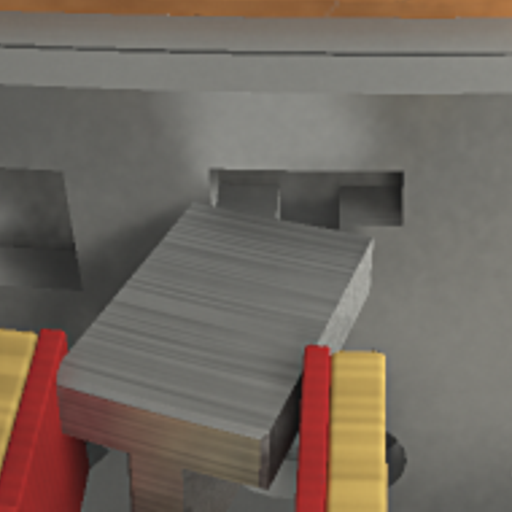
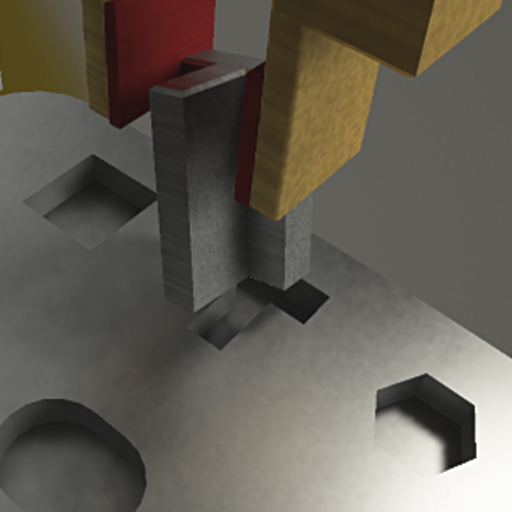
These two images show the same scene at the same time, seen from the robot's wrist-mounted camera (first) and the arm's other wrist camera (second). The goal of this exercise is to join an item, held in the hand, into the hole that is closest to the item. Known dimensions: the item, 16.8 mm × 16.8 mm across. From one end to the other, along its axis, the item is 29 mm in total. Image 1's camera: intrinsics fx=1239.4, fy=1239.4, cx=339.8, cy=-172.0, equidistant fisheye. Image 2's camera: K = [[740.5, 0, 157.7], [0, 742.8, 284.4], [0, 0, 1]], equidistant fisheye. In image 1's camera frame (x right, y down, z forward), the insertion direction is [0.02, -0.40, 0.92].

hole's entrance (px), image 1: (307, 242)
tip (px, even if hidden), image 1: (281, 293)
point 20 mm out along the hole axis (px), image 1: (297, 403)
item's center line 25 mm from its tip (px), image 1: (176, 460)
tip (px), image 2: (222, 281)
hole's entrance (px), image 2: (244, 300)
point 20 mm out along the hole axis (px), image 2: (258, 195)
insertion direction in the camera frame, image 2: [0.00, 0.64, 0.77]
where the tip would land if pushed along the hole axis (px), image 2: (219, 302)
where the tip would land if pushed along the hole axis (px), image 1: (283, 260)
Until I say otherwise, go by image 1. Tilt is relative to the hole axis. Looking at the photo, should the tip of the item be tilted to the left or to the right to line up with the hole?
To the left.
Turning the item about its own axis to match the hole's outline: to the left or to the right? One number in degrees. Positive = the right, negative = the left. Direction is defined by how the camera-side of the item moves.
-1.3
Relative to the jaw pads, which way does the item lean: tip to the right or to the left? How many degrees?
right, 15.3 deg
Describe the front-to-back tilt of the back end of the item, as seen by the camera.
Leaning toward the camera
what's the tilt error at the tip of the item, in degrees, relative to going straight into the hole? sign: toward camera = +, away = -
-9.8°
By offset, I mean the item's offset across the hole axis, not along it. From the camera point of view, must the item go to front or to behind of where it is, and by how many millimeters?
To front, 2.6 mm
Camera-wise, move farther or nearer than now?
Nearer
